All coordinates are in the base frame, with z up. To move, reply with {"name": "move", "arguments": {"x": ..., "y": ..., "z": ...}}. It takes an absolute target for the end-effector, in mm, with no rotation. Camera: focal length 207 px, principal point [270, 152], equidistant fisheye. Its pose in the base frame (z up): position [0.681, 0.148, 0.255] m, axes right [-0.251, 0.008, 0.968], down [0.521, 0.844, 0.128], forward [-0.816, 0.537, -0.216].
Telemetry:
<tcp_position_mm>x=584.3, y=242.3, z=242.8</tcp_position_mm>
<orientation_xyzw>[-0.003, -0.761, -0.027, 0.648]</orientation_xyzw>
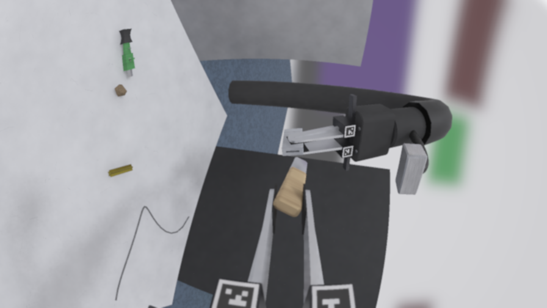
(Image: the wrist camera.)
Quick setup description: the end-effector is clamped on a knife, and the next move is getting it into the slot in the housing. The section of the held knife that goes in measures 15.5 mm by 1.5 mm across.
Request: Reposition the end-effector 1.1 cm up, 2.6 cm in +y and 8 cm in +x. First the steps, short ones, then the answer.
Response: Now at x=584.3, y=242.3, z=242.8
Move by x=80.0, y=26.0, z=11.0
x: 584.3 + 80.0 = 664.3
y: 242.3 + 26.0 = 268.3
z: 242.8 + 11.0 = 253.8
=> {"name": "move", "arguments": {"x": 664.3, "y": 268.3, "z": 253.8}}
